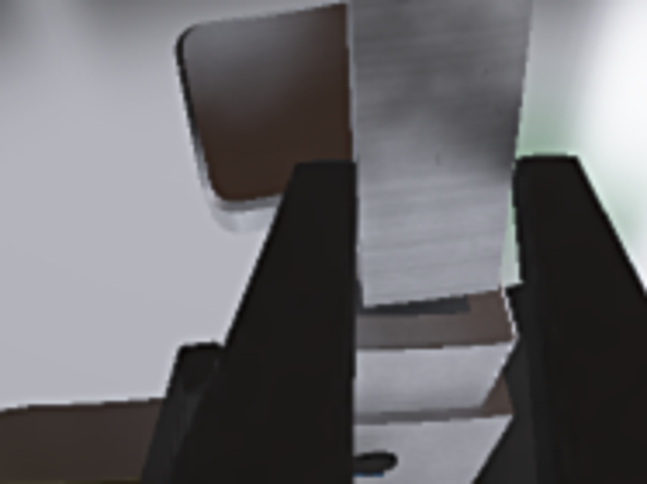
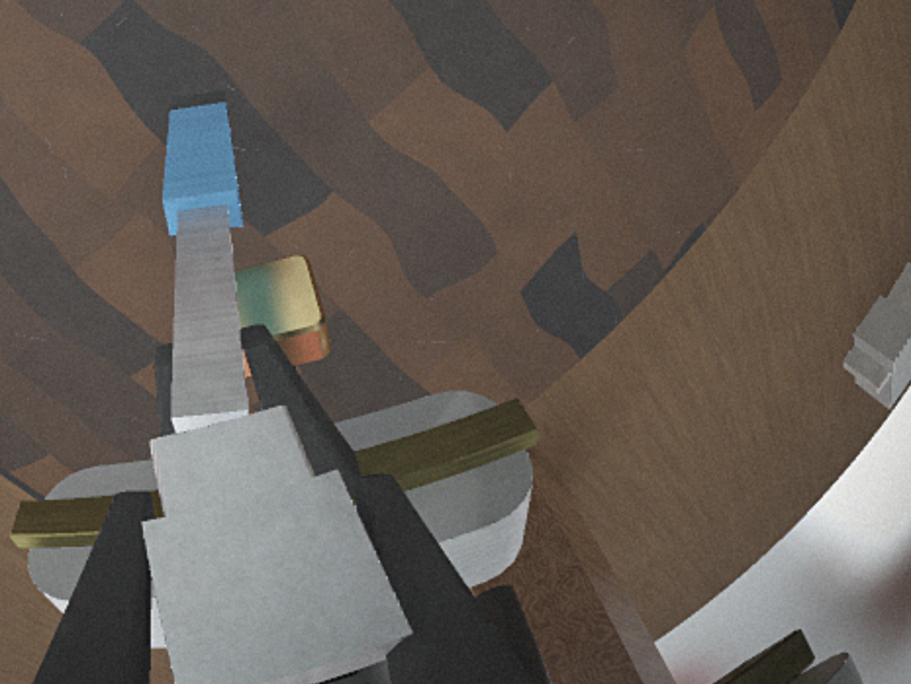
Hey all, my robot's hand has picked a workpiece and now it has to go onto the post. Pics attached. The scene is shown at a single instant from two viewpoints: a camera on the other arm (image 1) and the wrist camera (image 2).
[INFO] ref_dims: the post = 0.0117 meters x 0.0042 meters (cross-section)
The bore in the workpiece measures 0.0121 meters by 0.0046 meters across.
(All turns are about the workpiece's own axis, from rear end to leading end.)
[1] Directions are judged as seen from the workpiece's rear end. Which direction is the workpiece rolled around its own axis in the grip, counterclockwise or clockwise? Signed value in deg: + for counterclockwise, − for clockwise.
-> 7

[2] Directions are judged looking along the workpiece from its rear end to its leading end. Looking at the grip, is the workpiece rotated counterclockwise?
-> yes
